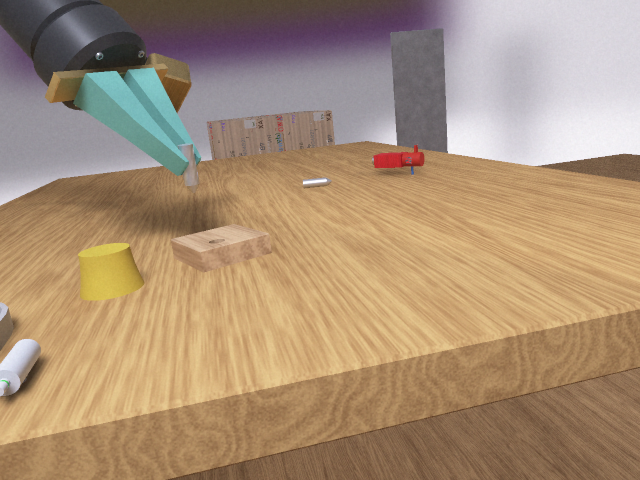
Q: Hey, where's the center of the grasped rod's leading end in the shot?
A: (193, 192)
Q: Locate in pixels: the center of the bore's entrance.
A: (216, 241)
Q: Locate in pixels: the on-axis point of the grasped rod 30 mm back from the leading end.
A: (185, 147)
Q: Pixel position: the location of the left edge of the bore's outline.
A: (208, 242)
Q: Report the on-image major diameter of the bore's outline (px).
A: 16 px
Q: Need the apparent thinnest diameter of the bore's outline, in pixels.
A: 4 px
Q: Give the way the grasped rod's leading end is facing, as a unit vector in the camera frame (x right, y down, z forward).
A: [0.10, 0.94, 0.33]
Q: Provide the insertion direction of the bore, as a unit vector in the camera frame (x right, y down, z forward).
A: [0.10, 0.96, 0.26]
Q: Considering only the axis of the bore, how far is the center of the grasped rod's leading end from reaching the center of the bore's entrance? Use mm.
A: 27.9 mm
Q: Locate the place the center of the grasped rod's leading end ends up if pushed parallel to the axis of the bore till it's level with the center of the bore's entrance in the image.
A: (200, 233)
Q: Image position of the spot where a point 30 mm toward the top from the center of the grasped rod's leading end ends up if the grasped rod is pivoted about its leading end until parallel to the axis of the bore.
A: (186, 146)
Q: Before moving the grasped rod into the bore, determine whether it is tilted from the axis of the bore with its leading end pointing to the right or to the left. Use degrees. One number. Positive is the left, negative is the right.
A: -1
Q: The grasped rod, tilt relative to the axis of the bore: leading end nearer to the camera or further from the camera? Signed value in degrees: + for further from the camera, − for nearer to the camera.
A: 4
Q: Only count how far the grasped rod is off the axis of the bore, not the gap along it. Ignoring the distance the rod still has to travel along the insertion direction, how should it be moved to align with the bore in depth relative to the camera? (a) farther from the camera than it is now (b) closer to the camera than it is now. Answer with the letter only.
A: b
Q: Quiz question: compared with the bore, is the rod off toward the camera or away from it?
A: Away from it
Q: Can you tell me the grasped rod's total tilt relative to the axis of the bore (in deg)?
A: 4 degrees
